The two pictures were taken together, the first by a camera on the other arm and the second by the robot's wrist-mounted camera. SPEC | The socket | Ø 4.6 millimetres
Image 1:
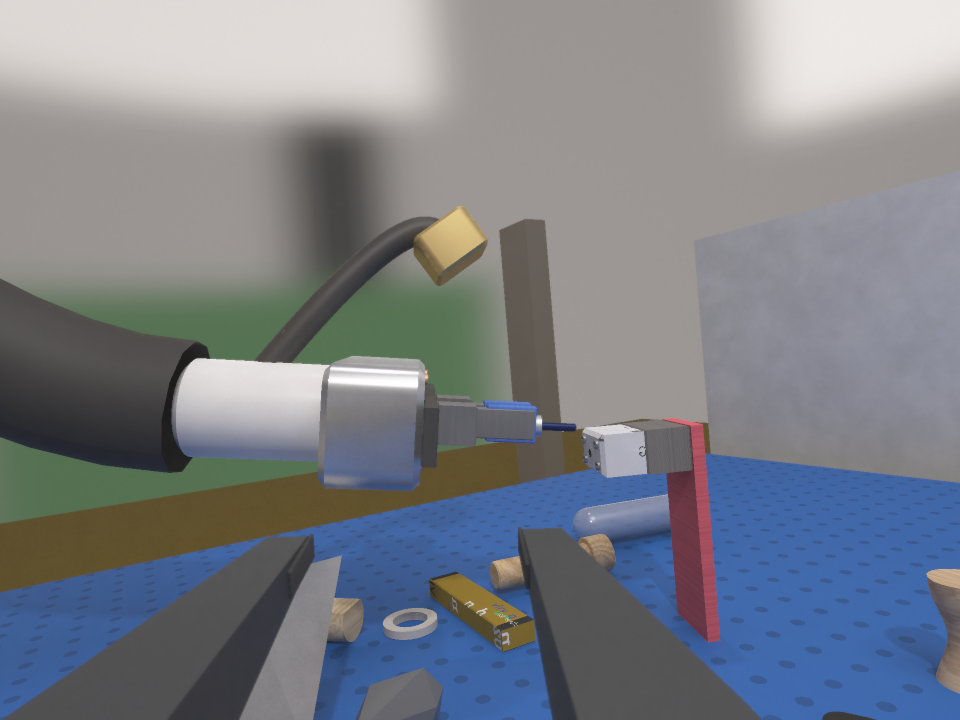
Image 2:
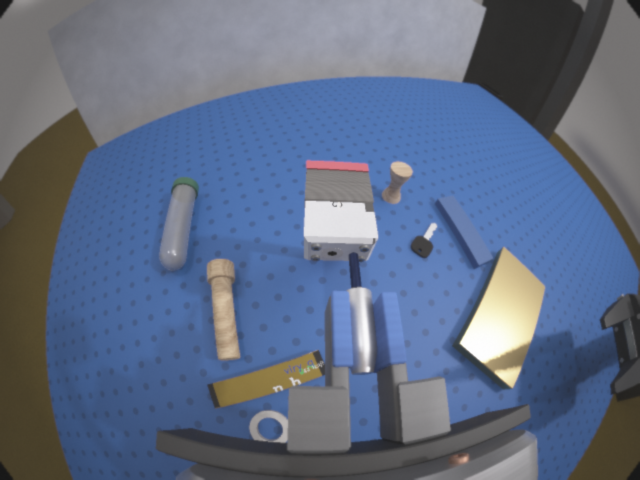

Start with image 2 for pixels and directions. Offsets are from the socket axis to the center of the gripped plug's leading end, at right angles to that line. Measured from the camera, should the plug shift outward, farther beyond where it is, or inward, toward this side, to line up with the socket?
Outward

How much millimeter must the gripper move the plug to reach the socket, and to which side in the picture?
9.0 mm to the left

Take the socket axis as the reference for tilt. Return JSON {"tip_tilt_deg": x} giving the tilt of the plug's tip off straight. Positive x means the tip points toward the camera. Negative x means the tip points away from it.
{"tip_tilt_deg": -8}
